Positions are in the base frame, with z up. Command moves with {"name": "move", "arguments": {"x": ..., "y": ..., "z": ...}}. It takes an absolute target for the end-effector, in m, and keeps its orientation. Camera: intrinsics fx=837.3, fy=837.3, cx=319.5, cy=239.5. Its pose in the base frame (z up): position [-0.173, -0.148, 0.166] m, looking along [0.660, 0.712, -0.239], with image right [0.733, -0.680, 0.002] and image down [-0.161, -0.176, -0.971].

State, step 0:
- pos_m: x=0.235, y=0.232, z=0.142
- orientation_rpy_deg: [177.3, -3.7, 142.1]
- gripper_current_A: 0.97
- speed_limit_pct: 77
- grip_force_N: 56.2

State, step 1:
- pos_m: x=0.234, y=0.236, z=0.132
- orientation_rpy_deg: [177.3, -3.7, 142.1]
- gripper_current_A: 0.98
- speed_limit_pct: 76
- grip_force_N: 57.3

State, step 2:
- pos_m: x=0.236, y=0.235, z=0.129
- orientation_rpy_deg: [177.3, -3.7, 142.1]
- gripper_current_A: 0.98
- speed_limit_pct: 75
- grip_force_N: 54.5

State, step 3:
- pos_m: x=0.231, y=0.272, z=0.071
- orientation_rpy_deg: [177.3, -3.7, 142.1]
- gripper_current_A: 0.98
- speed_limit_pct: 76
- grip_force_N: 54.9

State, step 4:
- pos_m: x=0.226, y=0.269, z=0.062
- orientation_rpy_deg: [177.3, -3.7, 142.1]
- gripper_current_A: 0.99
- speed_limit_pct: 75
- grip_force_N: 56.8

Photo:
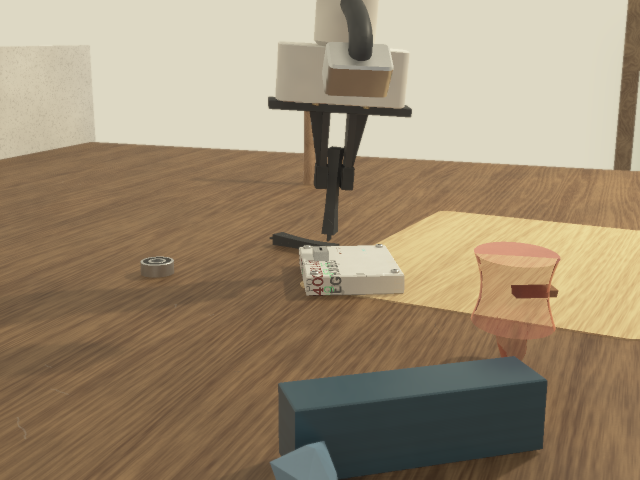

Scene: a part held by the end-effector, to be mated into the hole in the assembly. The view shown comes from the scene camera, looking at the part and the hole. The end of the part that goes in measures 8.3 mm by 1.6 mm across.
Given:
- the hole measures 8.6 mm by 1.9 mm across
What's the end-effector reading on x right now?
0.226

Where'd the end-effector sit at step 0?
x=0.235, y=0.232, z=0.142
